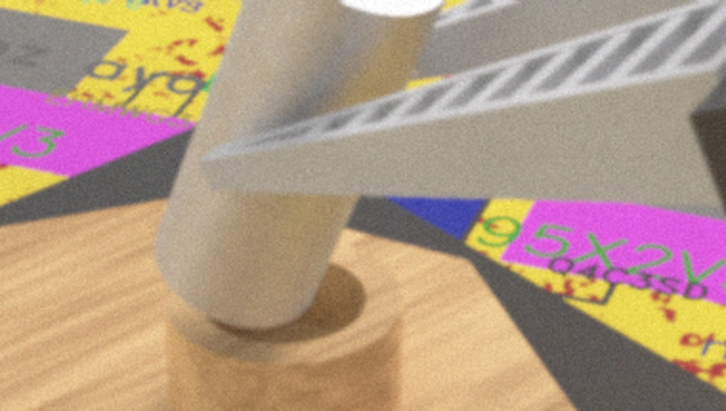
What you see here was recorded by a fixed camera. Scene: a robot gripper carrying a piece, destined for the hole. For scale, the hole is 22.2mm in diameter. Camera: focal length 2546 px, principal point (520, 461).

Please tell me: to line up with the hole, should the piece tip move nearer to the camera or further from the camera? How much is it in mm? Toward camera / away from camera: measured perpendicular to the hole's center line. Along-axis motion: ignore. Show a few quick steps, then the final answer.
Lower end at (235, 264), hole at (283, 297)
Gap along the axis ≈ 7.6 mm
Pushed straight in, it lands at (237, 314)
Its miss has a component of 15.1 px nearer to the camera
Scale that way ≈ 4.09 px/mm
Offset = 15.1 / 4.09 = 3.7 mm
Answer: Further, 3.7 mm
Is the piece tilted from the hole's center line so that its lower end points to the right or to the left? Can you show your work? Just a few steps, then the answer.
Lower end at (235, 264)
30 mm back along its center line: (304, 97)
If it were straight, that would be at (228, 57)
The difference has a component of 74.2 px to the right
At about 8.17 px/mm, that's 74.2 / 8.17 = 9.1 mm
Its top leans asin(9.1 / 30) = 18° that way, so its lower end points to the left
Answer: Left
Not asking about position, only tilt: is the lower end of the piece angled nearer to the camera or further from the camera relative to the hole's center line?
Further
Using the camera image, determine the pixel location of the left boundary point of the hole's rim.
(200, 299)
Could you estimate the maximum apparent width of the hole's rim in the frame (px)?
166 px
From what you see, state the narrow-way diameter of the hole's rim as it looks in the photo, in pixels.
89 px
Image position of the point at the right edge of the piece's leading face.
(316, 280)
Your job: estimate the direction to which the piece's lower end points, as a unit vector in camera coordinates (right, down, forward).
[-0.36, 0.63, 0.69]
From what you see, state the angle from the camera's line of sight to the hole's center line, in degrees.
57 deg
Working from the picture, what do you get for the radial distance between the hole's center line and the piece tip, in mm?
7.2 mm
